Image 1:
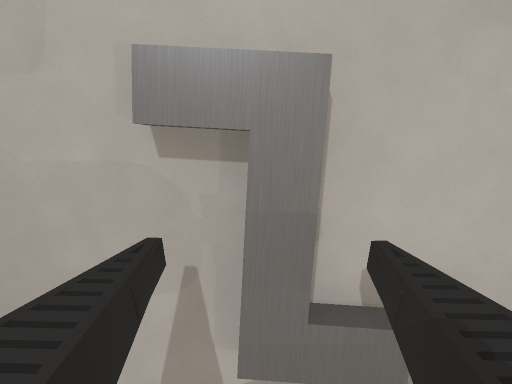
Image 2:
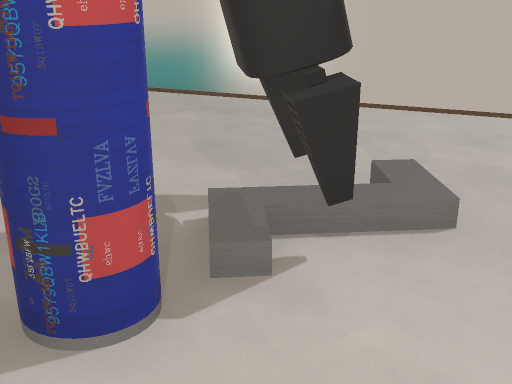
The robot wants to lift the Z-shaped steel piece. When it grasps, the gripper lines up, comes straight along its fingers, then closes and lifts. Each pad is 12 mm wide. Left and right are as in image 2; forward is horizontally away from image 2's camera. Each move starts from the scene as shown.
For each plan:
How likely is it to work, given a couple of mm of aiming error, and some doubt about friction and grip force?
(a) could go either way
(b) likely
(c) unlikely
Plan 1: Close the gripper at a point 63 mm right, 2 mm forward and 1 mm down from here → c
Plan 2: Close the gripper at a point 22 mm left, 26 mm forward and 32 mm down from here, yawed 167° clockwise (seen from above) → c
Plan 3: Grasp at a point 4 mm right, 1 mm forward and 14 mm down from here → b
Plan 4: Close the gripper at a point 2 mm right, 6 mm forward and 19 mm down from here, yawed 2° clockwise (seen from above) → b
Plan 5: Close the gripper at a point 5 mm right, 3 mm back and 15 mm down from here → b
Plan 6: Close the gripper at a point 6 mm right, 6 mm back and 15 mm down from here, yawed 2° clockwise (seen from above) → b
